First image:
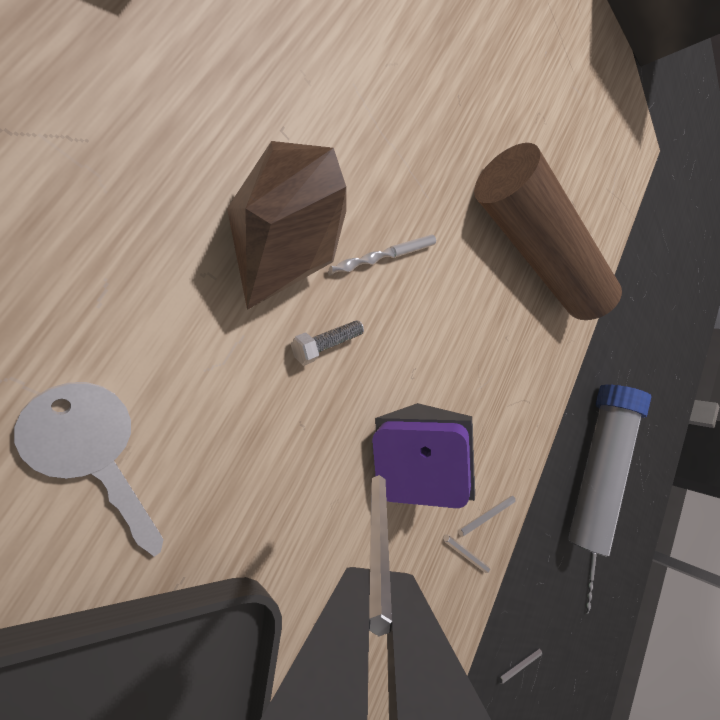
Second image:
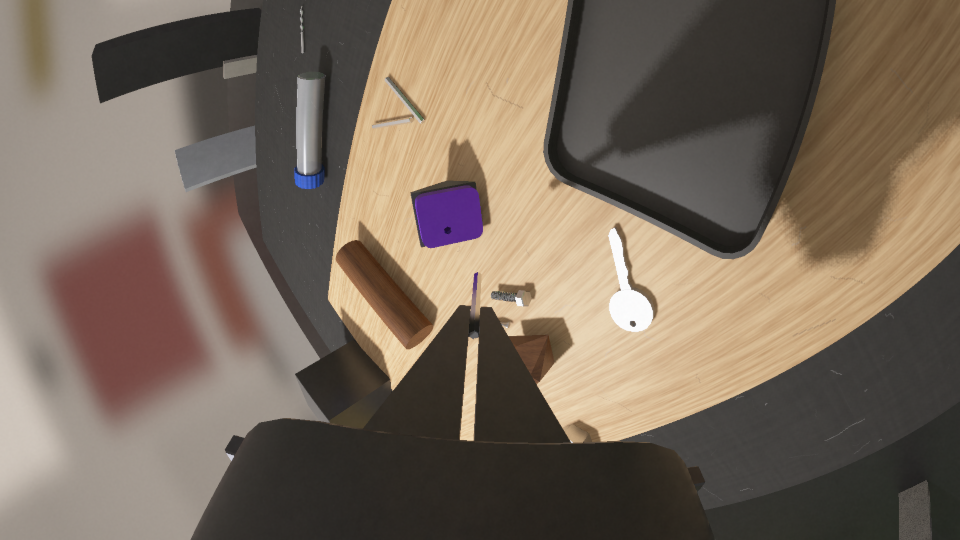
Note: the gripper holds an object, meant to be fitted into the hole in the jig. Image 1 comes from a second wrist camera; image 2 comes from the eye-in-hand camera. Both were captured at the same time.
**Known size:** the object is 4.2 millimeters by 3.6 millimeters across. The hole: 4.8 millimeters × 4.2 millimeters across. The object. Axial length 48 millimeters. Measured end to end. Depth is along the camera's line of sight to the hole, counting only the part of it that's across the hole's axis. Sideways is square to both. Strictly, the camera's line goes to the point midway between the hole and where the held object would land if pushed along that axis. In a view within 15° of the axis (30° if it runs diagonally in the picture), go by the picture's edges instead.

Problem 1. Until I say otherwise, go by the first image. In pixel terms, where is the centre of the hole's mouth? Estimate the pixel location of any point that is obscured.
(425, 452)
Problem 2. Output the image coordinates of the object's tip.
(378, 481)
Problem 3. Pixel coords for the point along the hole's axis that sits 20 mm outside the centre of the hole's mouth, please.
(414, 476)
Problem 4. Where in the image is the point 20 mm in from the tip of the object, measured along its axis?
(378, 523)
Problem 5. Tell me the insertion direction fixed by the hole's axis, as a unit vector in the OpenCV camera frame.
[0.32, -0.21, 0.92]
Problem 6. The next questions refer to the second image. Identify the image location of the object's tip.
(477, 275)
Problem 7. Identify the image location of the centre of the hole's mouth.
(447, 230)
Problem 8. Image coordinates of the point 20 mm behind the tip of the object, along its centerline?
(476, 296)
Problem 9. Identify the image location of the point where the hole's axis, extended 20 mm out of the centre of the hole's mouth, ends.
(454, 240)
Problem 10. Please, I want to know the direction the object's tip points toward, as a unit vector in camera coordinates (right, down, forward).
[0.02, -0.43, 0.90]
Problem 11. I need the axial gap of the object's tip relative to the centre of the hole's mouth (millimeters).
45
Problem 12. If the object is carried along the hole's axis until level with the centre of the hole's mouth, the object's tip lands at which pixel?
(457, 246)
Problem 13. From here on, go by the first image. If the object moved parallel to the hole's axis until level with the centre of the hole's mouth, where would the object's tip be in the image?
(412, 424)
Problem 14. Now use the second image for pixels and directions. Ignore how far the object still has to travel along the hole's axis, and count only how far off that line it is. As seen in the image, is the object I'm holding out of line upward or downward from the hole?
downward
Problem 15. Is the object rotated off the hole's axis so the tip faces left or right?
Right
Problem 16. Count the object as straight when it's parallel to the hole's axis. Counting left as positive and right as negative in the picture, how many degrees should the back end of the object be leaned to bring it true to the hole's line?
-17°
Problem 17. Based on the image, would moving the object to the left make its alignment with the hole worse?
No
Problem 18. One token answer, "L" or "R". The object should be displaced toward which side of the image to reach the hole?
L
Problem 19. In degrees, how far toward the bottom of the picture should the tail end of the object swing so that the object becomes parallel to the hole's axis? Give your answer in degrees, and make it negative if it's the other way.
-3
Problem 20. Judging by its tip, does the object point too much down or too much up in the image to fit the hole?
up
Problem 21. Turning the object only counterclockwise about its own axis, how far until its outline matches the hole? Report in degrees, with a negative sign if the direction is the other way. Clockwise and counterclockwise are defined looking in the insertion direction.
11
